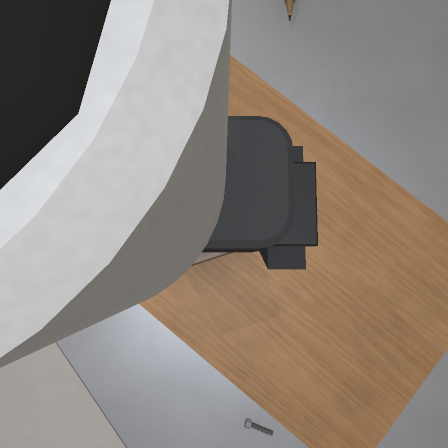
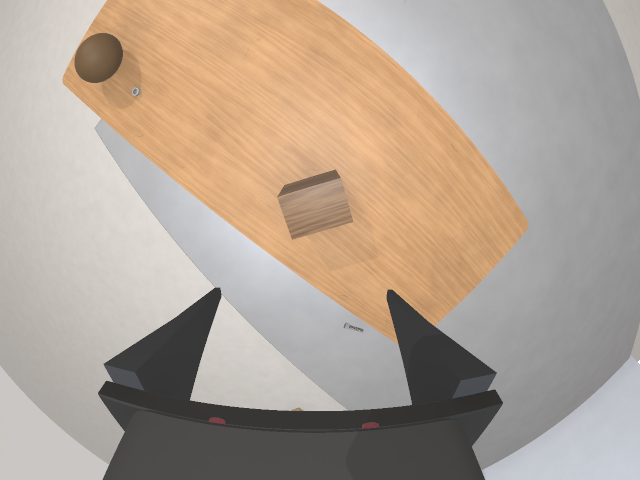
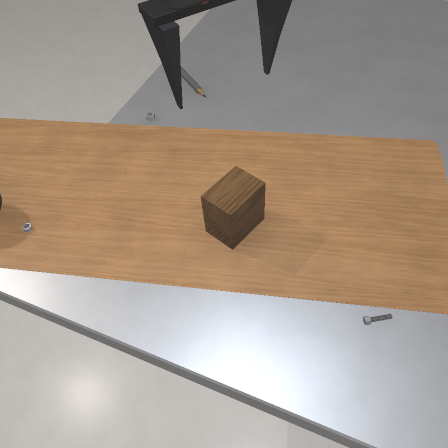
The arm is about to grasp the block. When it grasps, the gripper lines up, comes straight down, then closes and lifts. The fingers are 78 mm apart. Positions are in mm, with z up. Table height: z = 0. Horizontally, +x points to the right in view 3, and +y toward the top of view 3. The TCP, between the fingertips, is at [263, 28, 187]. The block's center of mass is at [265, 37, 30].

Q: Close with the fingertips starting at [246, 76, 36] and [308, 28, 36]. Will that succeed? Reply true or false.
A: true
